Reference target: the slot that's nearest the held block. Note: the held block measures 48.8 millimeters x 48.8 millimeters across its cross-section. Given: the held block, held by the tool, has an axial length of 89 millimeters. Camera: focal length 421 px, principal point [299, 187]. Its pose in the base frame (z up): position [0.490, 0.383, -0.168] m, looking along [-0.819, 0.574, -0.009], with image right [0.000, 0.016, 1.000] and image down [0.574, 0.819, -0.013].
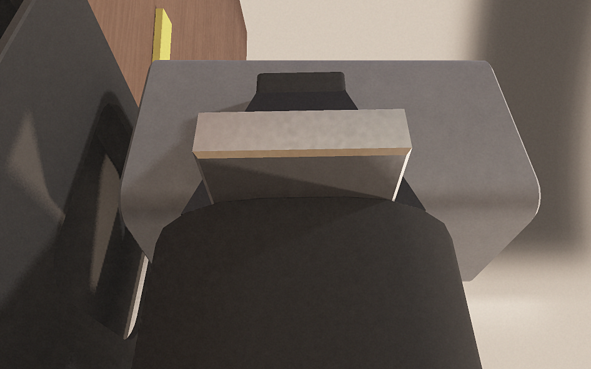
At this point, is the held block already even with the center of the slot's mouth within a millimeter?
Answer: no

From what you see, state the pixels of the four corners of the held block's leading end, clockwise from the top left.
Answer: [152, 53], [187, 161], [168, 289], [113, 208]

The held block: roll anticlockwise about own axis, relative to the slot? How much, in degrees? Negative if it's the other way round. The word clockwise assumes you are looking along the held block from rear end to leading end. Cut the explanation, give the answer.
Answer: 0.0

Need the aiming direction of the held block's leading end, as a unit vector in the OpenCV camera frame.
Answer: [-1.00, 0.01, -0.03]

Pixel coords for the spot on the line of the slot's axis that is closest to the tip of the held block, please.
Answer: [165, 225]

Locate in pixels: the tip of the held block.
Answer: [160, 178]

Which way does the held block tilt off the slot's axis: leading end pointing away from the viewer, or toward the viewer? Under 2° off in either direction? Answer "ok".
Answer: toward

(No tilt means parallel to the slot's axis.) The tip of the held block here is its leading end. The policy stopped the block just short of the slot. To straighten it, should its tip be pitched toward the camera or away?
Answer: Its tip should be pitched away from the camera.

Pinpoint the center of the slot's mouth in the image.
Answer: [124, 225]

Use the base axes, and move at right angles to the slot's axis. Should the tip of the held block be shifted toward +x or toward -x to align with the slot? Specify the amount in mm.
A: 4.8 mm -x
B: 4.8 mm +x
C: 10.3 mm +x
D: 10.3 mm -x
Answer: B

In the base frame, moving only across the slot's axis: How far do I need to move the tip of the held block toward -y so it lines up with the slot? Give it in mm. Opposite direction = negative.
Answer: -13.0

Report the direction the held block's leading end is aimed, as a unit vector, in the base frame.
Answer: [0.03, -0.03, -1.00]

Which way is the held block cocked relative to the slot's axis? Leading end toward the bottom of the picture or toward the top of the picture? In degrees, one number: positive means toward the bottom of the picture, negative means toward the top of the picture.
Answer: -0.2

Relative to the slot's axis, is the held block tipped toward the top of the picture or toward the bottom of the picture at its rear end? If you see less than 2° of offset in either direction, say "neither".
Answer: neither

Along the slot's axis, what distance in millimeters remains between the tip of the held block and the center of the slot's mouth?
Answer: 11.9 mm

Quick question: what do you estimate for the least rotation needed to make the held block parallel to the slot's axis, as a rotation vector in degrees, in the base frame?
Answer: [2, 2, 0]

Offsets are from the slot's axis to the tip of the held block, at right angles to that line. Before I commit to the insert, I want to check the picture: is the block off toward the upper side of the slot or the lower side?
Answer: It's off toward the upper side in the picture.

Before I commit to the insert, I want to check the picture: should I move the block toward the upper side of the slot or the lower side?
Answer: Move it toward the lower side in the picture.

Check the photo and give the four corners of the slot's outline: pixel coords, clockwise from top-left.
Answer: [110, 86], [167, 195], [136, 347], [42, 283]

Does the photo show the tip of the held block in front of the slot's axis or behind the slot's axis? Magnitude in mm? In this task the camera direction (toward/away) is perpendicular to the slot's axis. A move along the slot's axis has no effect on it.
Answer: 3.9 mm in front

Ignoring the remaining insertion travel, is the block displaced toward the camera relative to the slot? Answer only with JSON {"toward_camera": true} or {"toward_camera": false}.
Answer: {"toward_camera": true}

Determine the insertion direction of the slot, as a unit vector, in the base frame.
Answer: [0.00, 0.00, -1.00]

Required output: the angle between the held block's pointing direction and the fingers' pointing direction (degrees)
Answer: 90.9

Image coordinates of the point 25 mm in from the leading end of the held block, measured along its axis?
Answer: [251, 177]

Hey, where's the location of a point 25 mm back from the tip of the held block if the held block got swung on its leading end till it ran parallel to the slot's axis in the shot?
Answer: [250, 177]

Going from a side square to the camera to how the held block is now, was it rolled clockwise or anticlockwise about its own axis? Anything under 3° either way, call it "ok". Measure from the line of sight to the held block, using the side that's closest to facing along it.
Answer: clockwise

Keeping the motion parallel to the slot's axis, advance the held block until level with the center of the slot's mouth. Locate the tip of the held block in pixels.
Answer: [118, 178]
